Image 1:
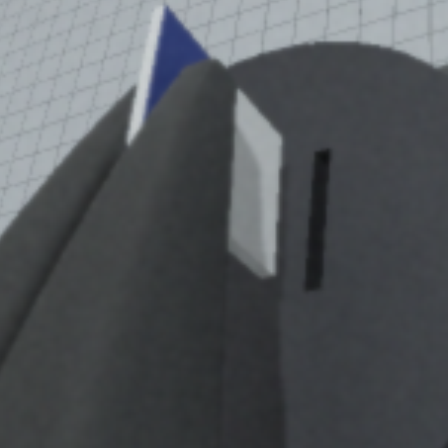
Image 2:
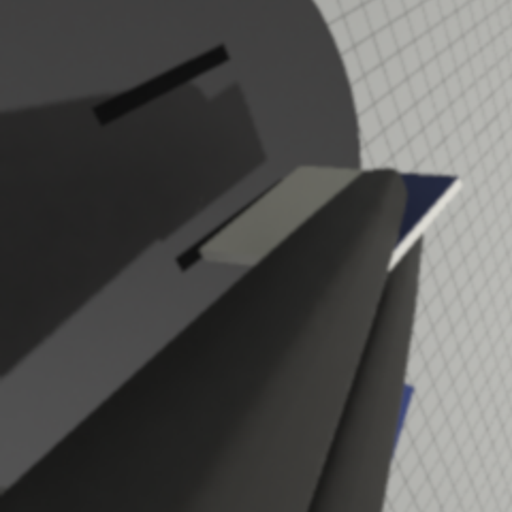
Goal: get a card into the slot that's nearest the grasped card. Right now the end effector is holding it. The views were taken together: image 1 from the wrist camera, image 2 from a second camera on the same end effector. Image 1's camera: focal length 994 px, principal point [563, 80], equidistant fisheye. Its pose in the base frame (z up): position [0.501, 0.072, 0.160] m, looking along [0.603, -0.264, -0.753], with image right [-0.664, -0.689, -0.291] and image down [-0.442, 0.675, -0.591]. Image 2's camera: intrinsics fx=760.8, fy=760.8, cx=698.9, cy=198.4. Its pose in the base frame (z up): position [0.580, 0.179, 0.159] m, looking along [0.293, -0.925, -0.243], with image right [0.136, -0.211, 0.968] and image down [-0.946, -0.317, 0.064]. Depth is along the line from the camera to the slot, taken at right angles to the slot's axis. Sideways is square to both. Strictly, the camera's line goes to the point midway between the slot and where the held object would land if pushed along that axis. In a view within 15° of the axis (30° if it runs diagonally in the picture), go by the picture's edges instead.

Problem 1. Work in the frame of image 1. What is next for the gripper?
Twist the card 2.6° clockwise, as seen from its rear end. Shift the card 4 mm toward the top of the picture and 2 mm to the near side. Then guide it straight in.

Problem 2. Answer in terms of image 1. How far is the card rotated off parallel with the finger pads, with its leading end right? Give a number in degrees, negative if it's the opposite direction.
0.0

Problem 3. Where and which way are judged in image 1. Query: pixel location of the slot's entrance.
[317, 217]

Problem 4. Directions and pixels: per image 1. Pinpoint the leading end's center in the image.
[272, 205]

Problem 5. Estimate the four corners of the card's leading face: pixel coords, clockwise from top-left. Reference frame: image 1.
[270, 142], [282, 138], [274, 275], [262, 279]

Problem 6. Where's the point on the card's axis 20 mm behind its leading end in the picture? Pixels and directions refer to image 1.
[196, 129]

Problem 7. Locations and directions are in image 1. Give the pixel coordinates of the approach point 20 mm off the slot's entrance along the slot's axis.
[248, 144]

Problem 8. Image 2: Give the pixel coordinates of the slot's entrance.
[235, 222]

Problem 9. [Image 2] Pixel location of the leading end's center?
[255, 209]

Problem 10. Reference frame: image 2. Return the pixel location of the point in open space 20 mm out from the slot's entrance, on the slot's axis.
[334, 230]

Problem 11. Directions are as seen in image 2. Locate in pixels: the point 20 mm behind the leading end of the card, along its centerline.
[358, 218]

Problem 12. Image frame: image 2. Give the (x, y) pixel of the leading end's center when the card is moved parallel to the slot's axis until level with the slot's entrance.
[221, 207]

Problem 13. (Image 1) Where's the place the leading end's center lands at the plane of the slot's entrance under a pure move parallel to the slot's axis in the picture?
[295, 228]
